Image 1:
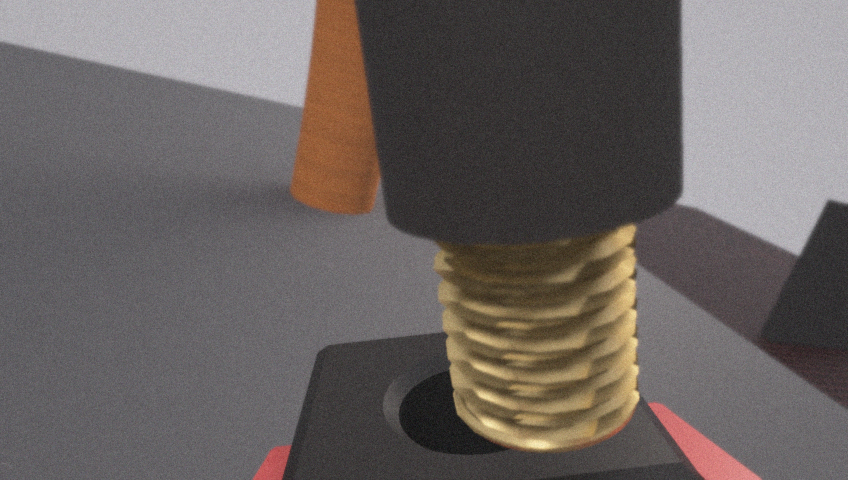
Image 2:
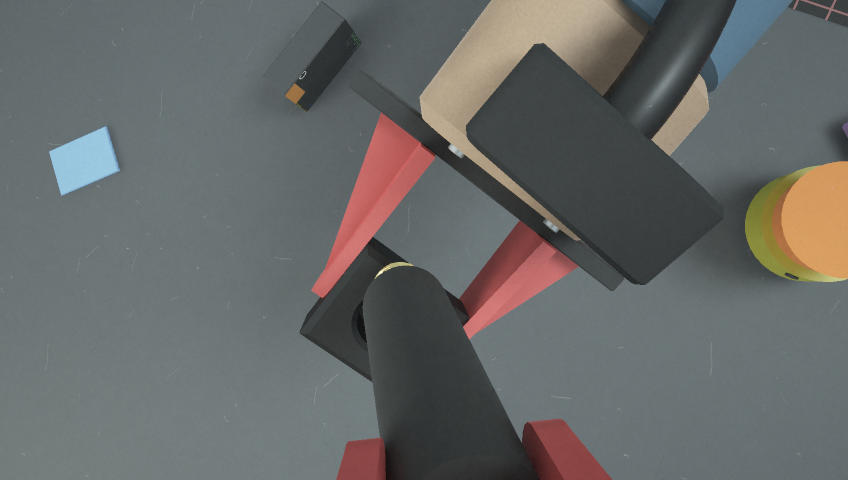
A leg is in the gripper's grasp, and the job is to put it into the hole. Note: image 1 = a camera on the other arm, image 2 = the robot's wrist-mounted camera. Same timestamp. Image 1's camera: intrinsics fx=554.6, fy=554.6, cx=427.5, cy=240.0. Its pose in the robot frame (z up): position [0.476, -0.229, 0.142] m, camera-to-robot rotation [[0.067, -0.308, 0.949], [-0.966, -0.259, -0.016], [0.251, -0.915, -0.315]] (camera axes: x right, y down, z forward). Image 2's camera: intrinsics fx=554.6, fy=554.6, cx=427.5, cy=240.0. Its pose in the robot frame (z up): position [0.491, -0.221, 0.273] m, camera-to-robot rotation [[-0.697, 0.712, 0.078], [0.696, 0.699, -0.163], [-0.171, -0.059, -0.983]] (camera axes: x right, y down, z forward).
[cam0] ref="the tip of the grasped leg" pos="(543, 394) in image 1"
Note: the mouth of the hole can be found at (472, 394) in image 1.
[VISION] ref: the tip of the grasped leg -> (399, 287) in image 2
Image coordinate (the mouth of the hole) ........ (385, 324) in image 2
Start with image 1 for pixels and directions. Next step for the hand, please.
Swing the leg's tail end 2° right and 2° to the far side, pivoting on its tip. Move the leg 7.0 mm left and 12.6 mm to the far side. Then slide it straight in.
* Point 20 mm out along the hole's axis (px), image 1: (458, 227)
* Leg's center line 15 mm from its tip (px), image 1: (530, 233)
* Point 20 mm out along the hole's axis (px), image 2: (385, 349)
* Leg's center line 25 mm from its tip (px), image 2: (407, 315)
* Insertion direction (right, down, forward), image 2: [-0.08, -0.19, 0.98]
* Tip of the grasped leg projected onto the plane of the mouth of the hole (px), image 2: (398, 280)
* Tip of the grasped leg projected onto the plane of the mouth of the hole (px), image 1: (546, 470)
